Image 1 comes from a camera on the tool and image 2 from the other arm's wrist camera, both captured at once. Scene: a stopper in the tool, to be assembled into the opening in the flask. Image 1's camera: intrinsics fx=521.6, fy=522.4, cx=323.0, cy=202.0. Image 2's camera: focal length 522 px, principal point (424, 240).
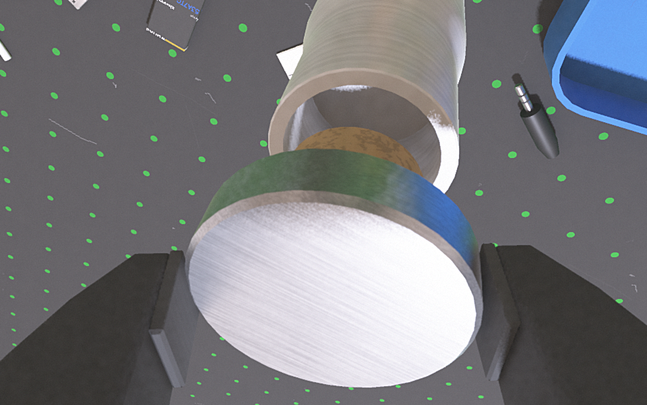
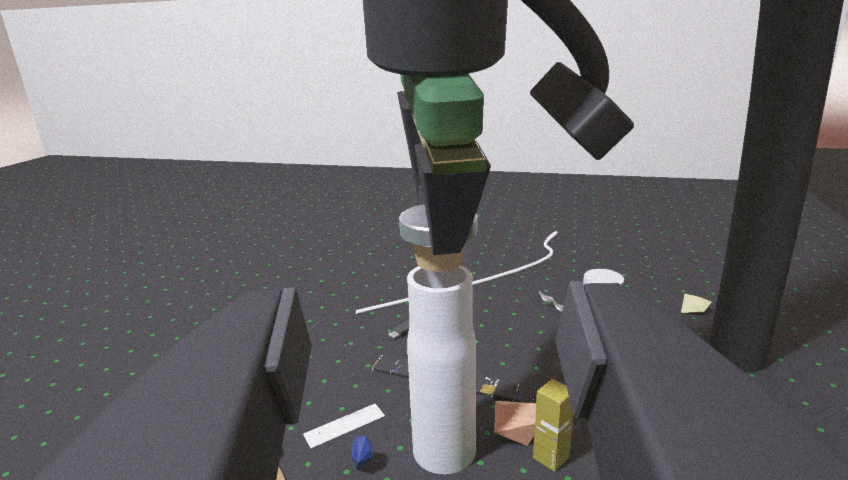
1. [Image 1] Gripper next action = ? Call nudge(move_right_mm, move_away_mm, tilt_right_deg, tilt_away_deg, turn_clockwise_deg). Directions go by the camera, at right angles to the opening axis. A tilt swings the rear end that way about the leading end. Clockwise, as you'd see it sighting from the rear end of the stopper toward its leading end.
nudge(0.1, 0.0, 0, 0, 0)
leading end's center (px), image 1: (353, 185)
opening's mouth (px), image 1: (360, 156)
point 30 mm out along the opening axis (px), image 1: (335, 271)
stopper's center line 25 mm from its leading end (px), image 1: (330, 291)
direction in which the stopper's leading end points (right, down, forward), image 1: [0.18, -0.65, 0.73]
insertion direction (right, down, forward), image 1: [0.18, -0.65, 0.74]
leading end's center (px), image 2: (439, 261)
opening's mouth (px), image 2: (439, 275)
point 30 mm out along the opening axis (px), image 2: (438, 227)
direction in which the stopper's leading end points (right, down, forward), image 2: [0.04, 0.92, 0.38]
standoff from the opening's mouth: 9.0 mm
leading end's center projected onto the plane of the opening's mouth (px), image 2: (439, 275)
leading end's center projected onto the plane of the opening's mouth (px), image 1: (359, 156)
